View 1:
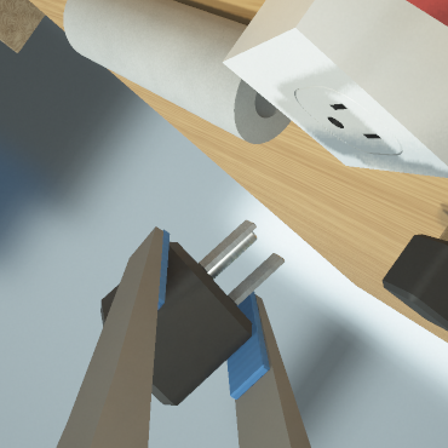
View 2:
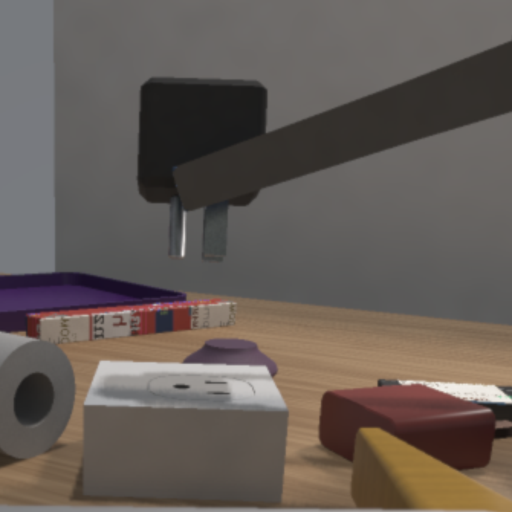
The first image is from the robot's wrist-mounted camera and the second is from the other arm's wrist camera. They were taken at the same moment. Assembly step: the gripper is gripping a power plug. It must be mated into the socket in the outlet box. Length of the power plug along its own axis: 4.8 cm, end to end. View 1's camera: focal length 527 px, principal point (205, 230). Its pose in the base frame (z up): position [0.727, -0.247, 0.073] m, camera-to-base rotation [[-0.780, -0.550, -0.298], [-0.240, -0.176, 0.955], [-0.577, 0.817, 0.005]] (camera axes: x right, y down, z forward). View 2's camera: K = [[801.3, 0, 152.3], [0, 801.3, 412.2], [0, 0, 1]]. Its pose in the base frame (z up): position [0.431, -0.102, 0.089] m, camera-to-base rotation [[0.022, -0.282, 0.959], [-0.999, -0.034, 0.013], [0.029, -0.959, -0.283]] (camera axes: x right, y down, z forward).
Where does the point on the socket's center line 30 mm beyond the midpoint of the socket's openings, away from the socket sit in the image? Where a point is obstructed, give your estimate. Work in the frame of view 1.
(282, 211)
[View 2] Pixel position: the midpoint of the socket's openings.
(200, 387)
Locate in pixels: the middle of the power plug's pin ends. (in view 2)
(196, 258)
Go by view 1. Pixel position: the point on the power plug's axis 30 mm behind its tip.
(179, 309)
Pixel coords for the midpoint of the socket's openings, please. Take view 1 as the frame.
(345, 122)
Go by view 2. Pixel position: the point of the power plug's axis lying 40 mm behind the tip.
(201, 120)
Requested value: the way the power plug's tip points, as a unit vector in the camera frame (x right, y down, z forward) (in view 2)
[-0.04, 1.00, 0.06]
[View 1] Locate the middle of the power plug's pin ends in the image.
(259, 236)
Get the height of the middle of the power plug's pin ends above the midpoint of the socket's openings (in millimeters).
38.9 mm
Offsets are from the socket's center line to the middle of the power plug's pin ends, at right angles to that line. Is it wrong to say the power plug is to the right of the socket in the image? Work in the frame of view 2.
Yes
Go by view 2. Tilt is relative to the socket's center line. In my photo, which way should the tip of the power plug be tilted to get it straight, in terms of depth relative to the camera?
Away from the camera
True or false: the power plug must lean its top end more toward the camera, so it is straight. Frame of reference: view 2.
True
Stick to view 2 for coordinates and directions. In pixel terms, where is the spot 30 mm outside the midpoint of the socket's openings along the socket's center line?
(205, 289)
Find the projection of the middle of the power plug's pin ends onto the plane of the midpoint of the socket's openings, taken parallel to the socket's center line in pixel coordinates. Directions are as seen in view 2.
(190, 386)
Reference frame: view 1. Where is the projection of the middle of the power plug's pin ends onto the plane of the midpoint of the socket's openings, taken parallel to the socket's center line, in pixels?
(340, 122)
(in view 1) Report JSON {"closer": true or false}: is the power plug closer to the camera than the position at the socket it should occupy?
{"closer": false}
